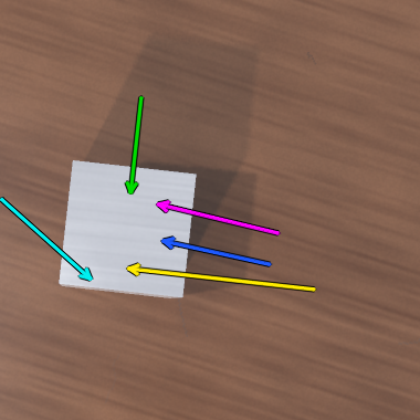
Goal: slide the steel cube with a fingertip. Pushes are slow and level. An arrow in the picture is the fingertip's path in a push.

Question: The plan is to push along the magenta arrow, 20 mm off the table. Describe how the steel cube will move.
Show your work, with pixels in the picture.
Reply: The push goes from (277, 233) to (158, 204).
In the picture, it goes mostly left.
The center of mass is at (124, 234).
The push's line passes above the center of mass.
Pushing left, above the center of mass, turns it counterclockwise.
Answer: It slides, and turns counterclockwise by about 20° (seen from above).
